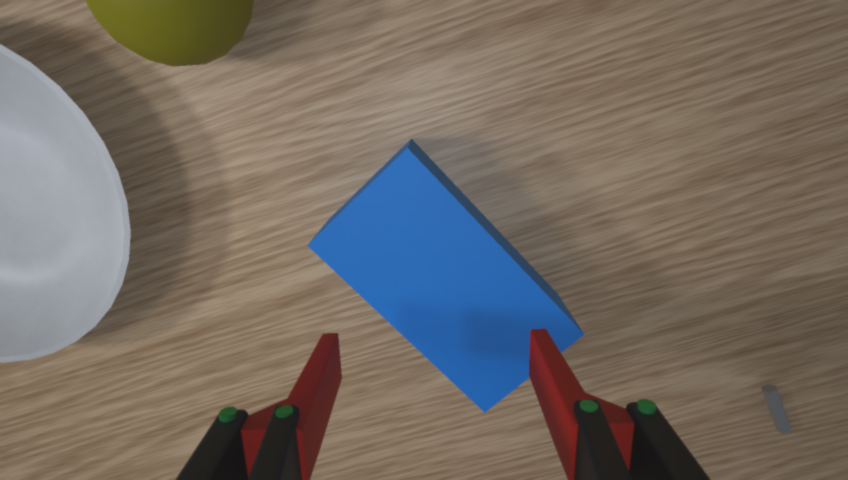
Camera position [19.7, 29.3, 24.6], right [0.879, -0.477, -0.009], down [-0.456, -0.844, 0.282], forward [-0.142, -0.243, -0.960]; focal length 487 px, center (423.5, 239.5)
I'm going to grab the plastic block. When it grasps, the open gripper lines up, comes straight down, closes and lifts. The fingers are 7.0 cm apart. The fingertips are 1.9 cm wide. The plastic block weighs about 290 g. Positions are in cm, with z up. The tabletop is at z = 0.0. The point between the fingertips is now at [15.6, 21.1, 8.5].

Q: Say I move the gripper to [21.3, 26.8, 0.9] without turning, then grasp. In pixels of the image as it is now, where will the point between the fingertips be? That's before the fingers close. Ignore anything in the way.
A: [483, 128]

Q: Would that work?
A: No

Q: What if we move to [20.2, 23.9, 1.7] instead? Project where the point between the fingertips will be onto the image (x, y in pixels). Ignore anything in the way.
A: [492, 195]

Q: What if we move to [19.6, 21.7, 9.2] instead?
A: [530, 302]
